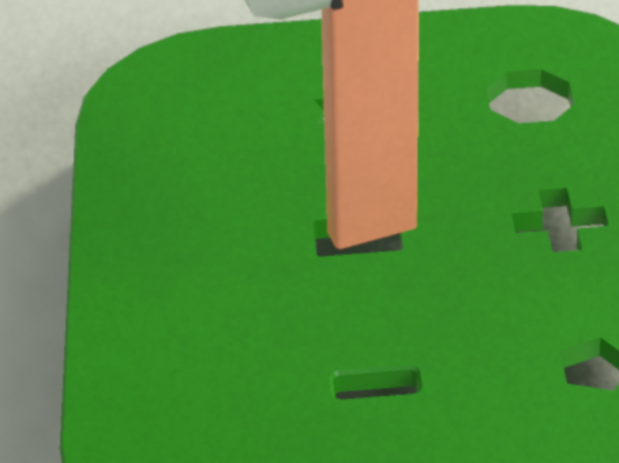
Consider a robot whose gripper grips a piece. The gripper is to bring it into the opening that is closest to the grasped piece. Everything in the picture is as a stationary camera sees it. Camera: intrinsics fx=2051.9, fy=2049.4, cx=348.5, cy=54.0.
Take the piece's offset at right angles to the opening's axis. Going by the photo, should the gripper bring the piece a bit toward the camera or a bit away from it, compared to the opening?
A bit away from the camera, 3 mm.
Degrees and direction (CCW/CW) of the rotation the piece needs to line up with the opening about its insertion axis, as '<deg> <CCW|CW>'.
16 CW
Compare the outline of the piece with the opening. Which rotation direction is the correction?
Clockwise
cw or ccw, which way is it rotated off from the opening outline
ccw
